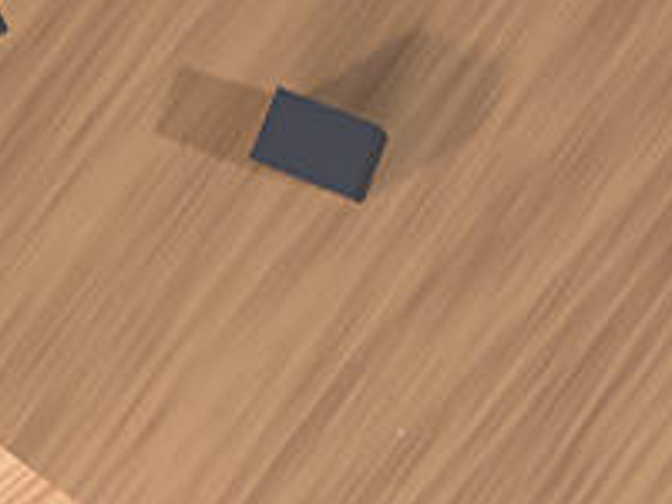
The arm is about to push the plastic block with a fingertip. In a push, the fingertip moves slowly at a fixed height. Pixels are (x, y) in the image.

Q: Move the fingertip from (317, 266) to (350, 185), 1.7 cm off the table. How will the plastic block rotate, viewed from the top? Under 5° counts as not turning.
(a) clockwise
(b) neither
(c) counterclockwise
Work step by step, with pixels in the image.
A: In the image, it goes mostly up.
The center of mass is at (321, 147).
The push's line passes right of the center of mass.
Pushing up, right of the center of mass, turns it counterclockwise.
Answer: c
